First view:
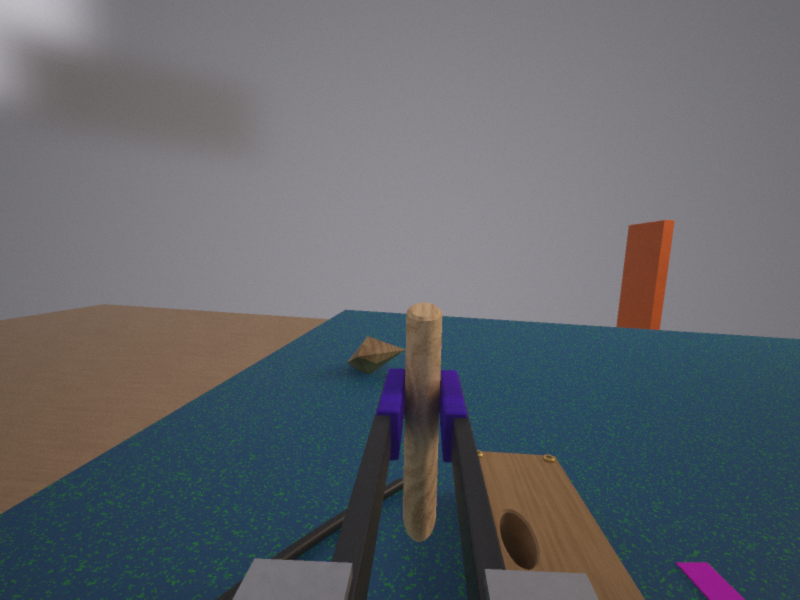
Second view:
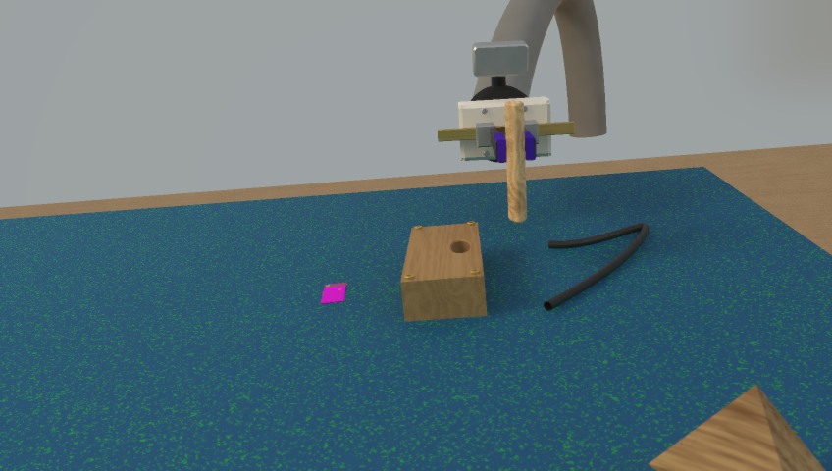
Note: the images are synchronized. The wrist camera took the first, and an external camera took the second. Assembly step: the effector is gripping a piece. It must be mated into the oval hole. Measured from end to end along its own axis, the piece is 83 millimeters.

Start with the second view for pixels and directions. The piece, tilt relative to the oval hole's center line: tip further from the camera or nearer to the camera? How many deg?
nearer, 2 degrees

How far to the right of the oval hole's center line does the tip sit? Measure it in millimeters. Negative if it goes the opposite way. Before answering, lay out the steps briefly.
Tip at [517, 218], oval hole at [460, 246]
Gap along the axis ≈ 14.7 mm
Pushed straight in, it lands at [518, 237]
Its miss has a component of 58.8 px to the right
Scale that way ≈ 1.39 px/mm
Offset = 58.8 / 1.39 = 42.3 mm
Answer: 42.3

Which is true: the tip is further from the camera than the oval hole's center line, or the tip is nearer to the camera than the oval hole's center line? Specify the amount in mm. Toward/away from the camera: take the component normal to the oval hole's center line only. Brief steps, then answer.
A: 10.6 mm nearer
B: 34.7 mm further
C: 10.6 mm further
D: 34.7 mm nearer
The second view: tip at [517, 218], oval hole at [460, 246]
The first view: tip at [419, 513], oval hole at [517, 536]
Let g be the gap along the axis, d the offset away from the second view's camera, and s the offset to the right in the second view
s ≈ 42.4 mm
In the second view it looks 16.7 mm out along the axis: 0.96 g + 0.28 d - 0.01 s = 16.7
In the first view it looks -1.6 mm out along the axis: 0.8 g - 0.58 d - 0.17 s = -1.6
Solving: g = 14.7 mm, d = 10.6 mm
Answer: C
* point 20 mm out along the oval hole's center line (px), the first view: [521, 492]
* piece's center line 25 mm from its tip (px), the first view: [420, 455]
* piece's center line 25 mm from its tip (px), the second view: [516, 184]
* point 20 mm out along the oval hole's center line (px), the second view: [458, 219]
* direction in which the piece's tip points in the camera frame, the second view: [0.06, 0.97, 0.24]
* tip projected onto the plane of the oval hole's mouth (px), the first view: [417, 546]

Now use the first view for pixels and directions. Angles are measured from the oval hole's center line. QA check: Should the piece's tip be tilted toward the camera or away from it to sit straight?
The tip should be tilted 2° toward the camera.

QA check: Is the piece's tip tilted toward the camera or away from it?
The tip is tilted 2° away from the camera.
